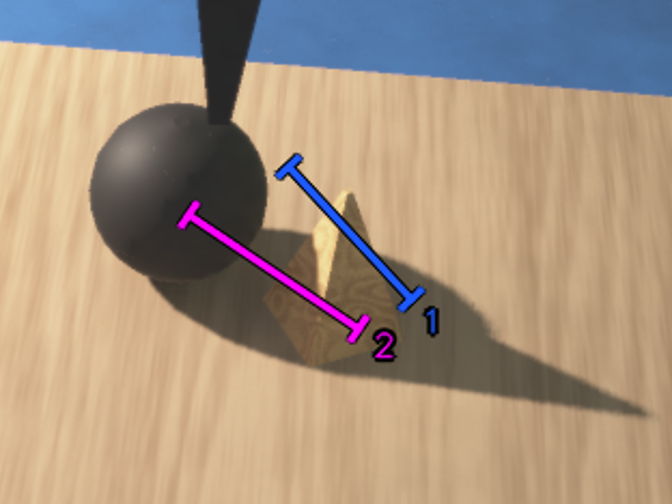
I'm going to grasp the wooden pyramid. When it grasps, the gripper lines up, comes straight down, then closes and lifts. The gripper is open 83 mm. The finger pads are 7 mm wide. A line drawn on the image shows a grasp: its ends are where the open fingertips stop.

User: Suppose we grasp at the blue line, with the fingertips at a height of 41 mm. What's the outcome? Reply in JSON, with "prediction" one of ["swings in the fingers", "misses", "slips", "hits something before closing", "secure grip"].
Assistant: {"prediction": "secure grip"}
